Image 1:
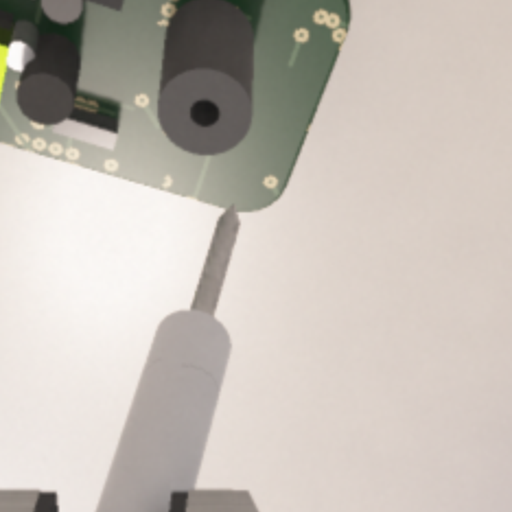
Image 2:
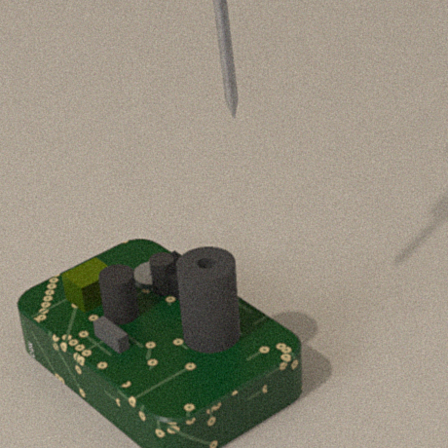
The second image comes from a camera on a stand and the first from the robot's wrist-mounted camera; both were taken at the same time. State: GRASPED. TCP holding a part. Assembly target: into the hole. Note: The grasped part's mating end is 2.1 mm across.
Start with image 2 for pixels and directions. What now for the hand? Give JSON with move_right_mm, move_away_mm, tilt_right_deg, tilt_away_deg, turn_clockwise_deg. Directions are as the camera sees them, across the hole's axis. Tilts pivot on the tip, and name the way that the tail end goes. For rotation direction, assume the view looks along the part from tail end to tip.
{"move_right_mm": -6.3, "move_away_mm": -2.6, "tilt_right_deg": 3, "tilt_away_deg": -8, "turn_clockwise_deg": 0}
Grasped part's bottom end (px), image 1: (233, 206)
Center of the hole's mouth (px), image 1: (204, 113)
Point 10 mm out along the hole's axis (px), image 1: (201, 164)
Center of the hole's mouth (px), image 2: (206, 263)
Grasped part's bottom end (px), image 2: (234, 118)
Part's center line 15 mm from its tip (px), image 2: (223, 27)
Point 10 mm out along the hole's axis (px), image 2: (202, 214)
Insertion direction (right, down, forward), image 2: [0.05, 0.77, 0.63]
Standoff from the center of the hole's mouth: 26 mm
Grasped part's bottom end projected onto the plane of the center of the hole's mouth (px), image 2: (241, 252)
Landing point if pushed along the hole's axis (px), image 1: (239, 64)
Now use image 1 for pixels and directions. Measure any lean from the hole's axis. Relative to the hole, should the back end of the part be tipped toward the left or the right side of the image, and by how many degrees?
Toward the right side, 7 degrees
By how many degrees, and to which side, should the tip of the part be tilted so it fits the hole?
7° to the left
